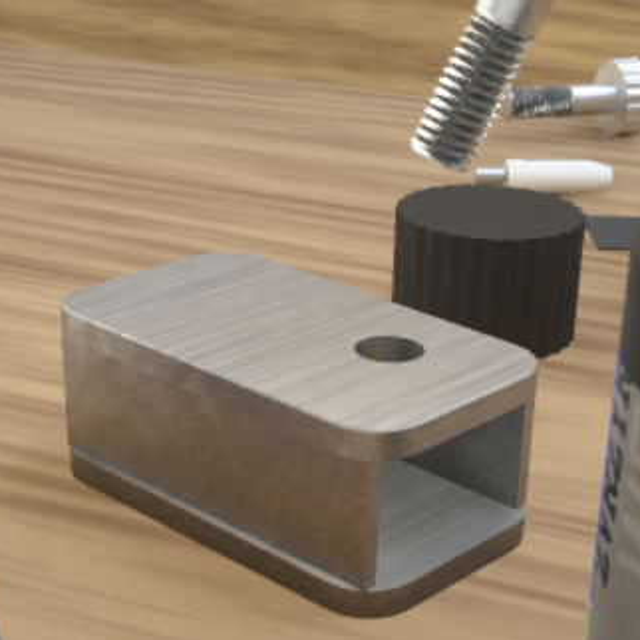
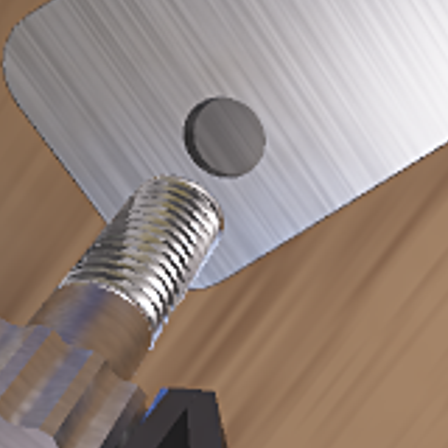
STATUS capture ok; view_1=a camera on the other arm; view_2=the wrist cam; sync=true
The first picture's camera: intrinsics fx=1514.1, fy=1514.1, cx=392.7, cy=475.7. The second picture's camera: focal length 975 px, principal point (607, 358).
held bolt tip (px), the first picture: (437, 158)
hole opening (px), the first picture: (389, 349)
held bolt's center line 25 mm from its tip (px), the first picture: (503, 26)
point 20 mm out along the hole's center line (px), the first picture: (394, 244)
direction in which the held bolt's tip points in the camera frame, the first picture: [-0.43, 0.82, 0.38]
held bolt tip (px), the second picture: (180, 212)
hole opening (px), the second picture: (224, 138)
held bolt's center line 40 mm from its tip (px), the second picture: (40, 406)
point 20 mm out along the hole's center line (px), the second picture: (186, 143)
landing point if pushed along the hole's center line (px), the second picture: (246, 189)
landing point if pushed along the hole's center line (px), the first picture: (427, 340)

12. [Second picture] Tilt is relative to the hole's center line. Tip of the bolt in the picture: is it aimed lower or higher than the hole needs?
higher

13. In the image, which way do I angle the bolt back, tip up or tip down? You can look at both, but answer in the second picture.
Tip down

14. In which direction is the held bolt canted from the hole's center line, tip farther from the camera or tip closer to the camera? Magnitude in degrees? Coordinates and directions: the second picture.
closer, 11 degrees

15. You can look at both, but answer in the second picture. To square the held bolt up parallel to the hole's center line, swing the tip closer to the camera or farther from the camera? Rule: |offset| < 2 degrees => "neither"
farther

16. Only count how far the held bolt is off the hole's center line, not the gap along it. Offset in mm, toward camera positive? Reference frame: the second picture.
0.7 mm

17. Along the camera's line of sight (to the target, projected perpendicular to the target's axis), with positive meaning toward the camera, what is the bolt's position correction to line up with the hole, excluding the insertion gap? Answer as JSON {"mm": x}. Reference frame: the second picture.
{"mm": -0.7}

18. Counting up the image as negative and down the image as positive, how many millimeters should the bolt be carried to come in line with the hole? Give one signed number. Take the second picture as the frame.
-8.8 mm

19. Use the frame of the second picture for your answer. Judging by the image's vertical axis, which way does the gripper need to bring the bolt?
Up
